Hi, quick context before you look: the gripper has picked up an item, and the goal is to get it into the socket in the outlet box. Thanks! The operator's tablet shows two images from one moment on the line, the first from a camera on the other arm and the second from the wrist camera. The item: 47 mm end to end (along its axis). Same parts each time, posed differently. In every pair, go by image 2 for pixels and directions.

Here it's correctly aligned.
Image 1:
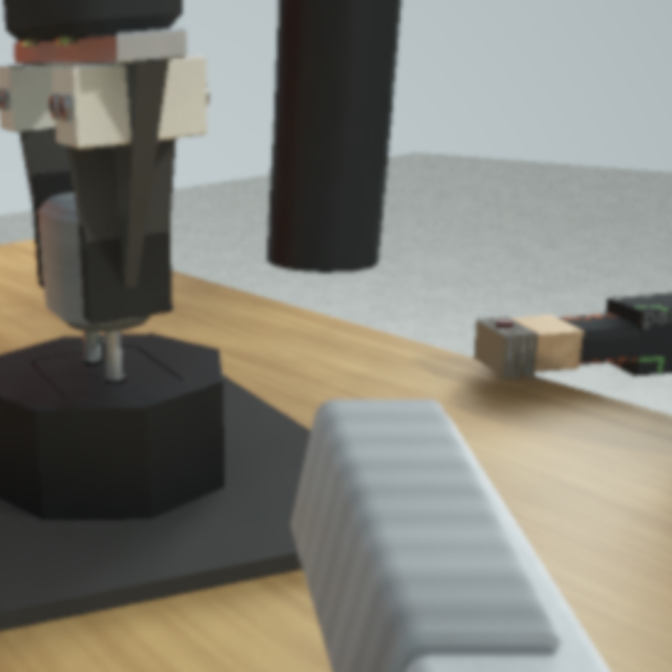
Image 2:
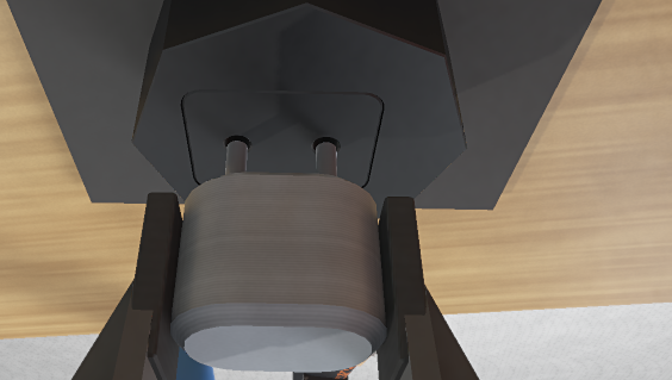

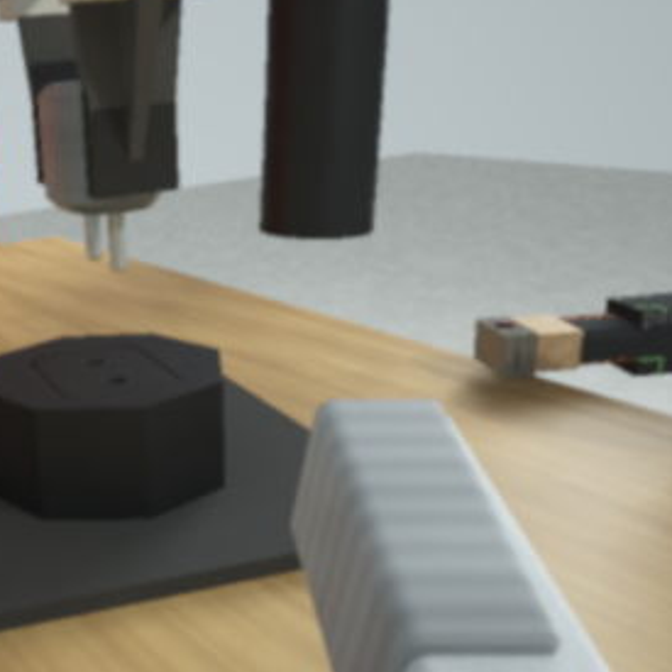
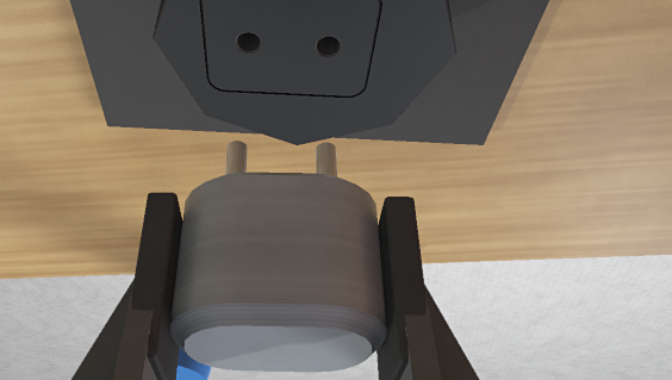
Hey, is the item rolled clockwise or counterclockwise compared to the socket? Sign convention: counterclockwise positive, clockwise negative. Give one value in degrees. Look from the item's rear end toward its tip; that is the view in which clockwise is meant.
+1
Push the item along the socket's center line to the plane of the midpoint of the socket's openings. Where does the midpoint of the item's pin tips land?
(286, 52)
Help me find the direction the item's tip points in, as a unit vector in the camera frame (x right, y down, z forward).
[0.02, -0.84, 0.54]

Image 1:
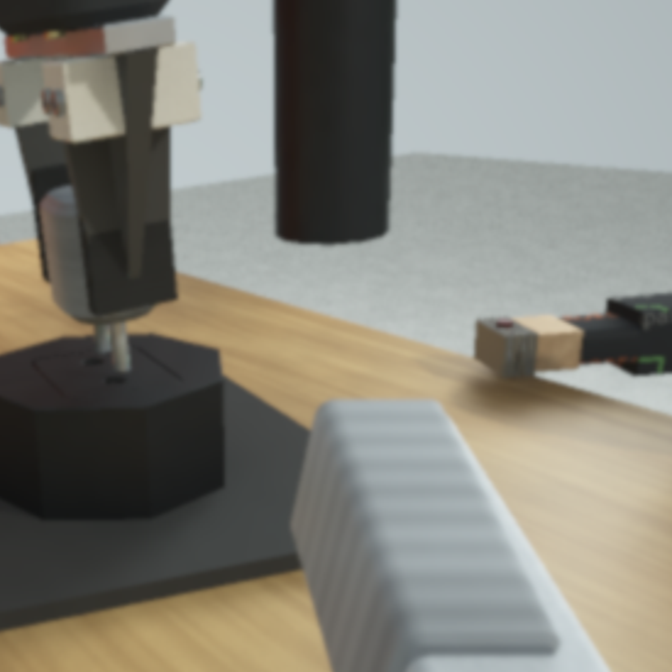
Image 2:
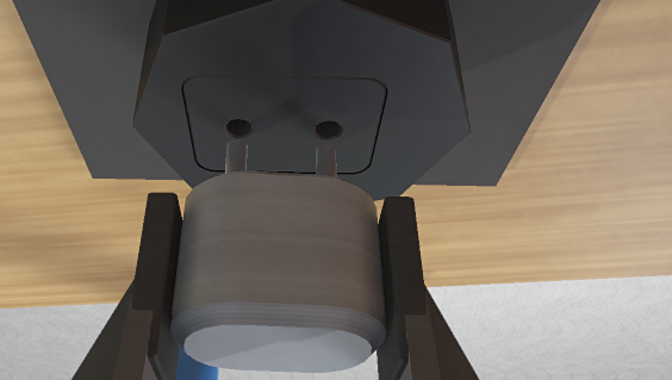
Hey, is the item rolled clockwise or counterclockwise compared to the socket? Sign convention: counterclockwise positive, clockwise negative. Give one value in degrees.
-3
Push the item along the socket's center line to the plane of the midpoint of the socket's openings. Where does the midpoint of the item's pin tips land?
(281, 137)
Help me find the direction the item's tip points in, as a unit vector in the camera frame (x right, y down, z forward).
[0.02, -0.84, 0.54]

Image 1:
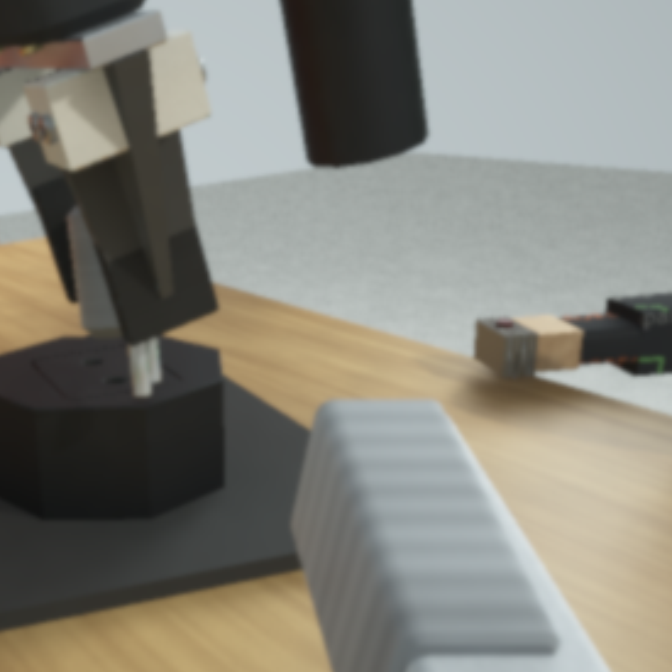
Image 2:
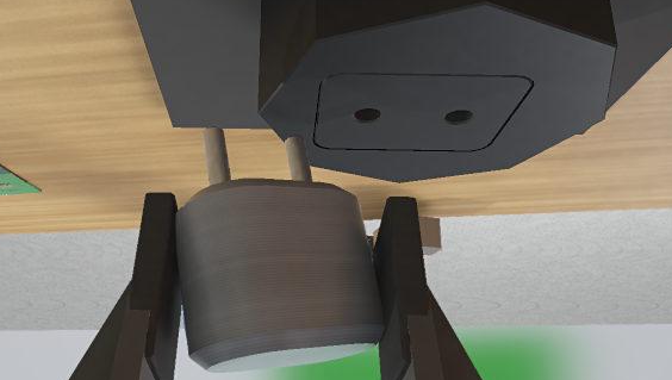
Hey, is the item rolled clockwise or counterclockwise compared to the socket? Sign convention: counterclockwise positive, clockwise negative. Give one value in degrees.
-28
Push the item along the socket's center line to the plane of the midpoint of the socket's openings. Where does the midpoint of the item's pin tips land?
(255, 115)
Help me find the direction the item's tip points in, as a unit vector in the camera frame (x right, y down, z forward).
[-0.16, -0.93, 0.32]
